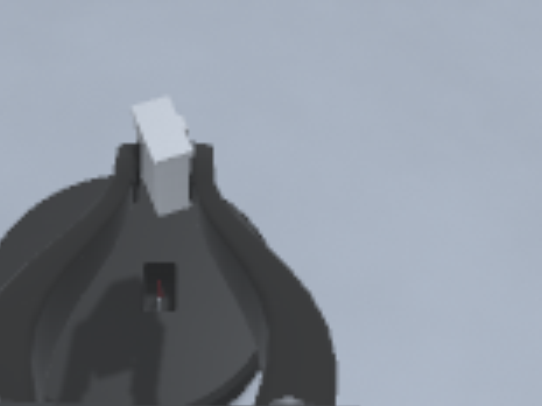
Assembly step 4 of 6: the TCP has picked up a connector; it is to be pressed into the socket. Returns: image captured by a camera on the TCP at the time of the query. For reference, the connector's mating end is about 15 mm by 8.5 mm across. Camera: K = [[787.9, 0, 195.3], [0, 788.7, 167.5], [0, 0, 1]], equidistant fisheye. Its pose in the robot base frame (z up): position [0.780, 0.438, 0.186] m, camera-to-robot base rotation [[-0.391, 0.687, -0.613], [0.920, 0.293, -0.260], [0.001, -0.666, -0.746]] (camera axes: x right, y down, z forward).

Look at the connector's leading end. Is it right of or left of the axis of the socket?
Right

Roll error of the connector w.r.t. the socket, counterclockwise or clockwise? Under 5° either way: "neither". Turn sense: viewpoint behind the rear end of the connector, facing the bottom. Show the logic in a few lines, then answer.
Across its bottom, its midline runs from [148, 192] to [181, 182]
Matched to the socket, that would run from [147, 187] to [182, 187]
So it's rolled about 21° counterclockwise
Answer: Counterclockwise

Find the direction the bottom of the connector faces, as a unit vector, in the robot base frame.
[-0.11, -0.05, -0.99]

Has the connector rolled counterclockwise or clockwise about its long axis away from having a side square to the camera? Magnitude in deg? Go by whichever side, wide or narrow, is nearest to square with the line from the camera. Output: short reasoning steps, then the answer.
Across its bottom, its midline runs from [148, 192] to [181, 182]
Square to the camera, that would run from [147, 188] to [182, 186]
So it's rolled about 16° counterclockwise
Answer: Counterclockwise, 16°

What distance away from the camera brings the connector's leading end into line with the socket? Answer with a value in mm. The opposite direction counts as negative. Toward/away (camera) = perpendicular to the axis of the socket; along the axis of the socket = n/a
-9.8

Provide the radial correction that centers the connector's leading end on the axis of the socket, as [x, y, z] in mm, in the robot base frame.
[10.0, 2.0, 0.0]

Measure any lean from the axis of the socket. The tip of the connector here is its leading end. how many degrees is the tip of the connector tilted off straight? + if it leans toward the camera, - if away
-7°

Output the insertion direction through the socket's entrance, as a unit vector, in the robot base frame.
[0.00, 0.00, -1.00]

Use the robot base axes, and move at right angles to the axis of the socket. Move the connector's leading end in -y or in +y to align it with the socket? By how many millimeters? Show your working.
Move right ≈ -2.8 mm, along [-0.46, 0.89, 0.00]
Move away from the camera ≈ -9.8 mm, along [-0.89, -0.46, 0.00]
y: -2.8 × 0.89 + -9.8 × -0.46 = 2.0 mm
Answer: +y, 2.0 mm

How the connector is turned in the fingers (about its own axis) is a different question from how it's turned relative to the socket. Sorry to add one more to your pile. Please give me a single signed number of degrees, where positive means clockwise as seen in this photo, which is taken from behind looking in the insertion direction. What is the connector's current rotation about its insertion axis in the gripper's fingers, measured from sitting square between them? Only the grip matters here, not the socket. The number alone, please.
-21

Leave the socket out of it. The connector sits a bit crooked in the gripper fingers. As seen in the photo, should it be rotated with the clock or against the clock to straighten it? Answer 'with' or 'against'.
with
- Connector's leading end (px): [164, 187]
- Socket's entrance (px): [159, 287]
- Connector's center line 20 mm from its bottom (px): [161, 138]
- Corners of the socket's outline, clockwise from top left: [143, 263], [176, 263], [175, 312], [141, 311]
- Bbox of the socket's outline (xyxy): [141, 263, 176, 312]
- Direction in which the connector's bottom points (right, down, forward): [0.00, 0.57, 0.82]
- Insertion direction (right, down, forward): [0.00, 0.67, 0.75]
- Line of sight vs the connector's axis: 34°
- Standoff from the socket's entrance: 29.0 mm
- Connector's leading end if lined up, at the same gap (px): [154, 219]
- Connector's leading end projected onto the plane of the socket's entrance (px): [167, 256]
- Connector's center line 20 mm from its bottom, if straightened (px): [162, 129]
